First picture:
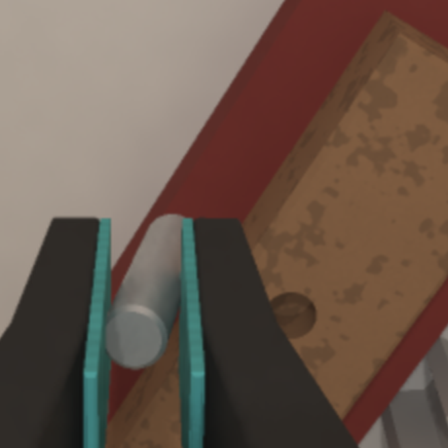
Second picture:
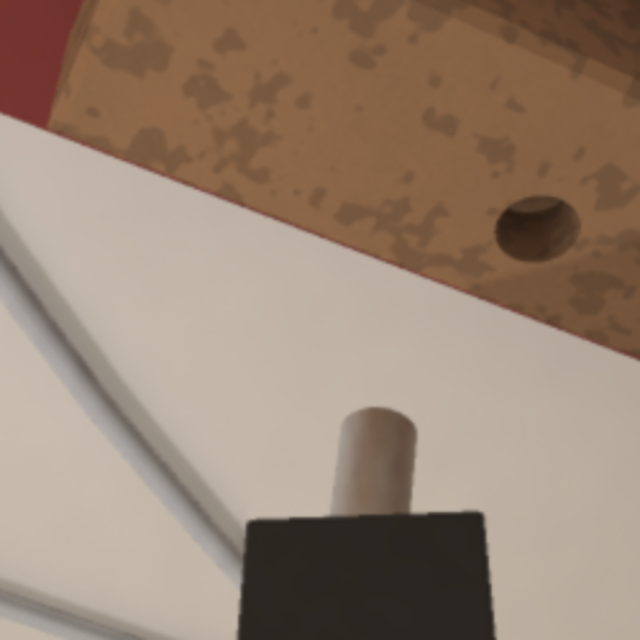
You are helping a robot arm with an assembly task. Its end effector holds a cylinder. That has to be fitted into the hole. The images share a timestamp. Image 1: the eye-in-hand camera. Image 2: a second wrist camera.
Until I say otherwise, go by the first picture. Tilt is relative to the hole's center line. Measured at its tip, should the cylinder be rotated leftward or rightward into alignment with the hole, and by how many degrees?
Leftward, 5°

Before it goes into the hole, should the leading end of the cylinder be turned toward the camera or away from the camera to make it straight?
toward

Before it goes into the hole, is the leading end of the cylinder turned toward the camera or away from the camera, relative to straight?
away

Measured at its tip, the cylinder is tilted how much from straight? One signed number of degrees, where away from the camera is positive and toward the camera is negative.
+6°

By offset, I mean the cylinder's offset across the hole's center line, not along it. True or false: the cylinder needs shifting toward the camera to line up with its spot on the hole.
False

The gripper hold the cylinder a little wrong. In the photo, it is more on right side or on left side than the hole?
Left side

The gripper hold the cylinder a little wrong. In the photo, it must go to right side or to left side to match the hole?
Right side
